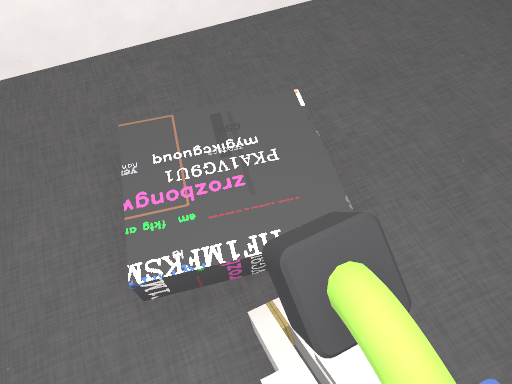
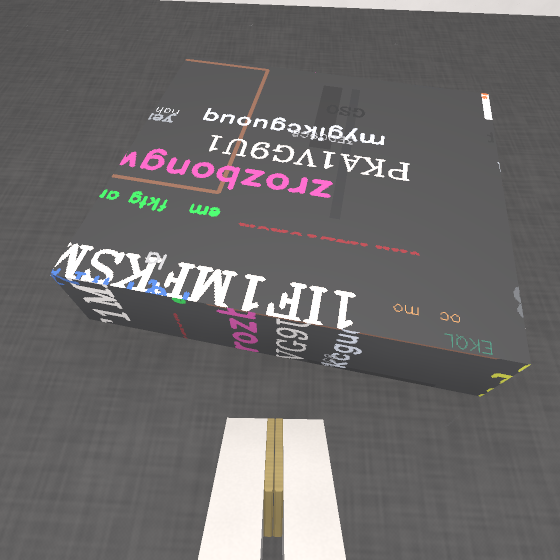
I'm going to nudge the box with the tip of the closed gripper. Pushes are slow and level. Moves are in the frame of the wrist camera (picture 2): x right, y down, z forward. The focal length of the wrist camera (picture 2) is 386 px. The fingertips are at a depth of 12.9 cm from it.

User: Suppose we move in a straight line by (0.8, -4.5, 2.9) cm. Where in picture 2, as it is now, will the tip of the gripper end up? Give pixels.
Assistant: (295, 299)

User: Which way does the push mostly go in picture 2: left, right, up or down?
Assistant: up

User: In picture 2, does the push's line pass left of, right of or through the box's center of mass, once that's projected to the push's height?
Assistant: Through it

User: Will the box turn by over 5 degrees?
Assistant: No
